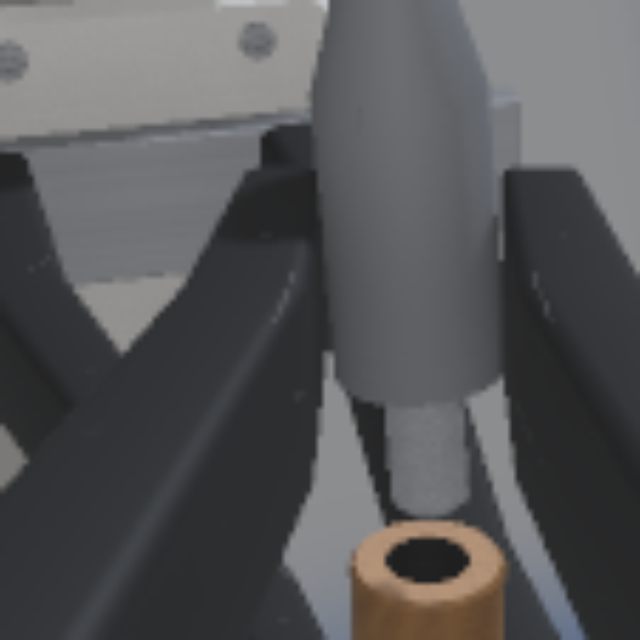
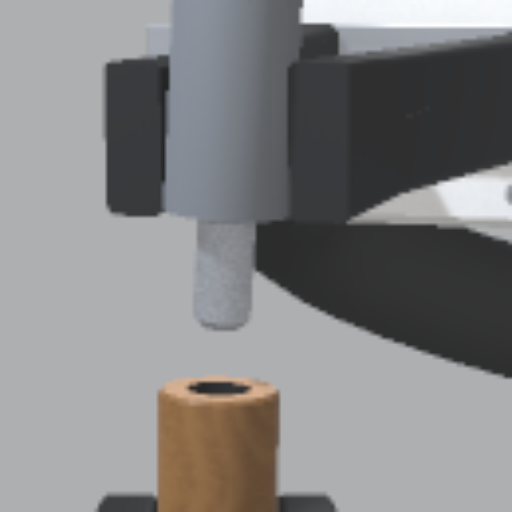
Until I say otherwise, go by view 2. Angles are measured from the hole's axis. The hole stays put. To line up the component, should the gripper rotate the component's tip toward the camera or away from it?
Rotate the tip 5.0° toward the camera.

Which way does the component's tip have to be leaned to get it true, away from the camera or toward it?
Toward

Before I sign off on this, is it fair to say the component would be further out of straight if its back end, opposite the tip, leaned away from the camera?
No

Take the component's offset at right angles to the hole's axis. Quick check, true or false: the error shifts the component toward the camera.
False

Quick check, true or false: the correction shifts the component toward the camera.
True

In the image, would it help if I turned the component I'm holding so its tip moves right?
Yes

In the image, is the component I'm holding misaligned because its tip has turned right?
No

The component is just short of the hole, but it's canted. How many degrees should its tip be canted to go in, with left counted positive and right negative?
-2.2°
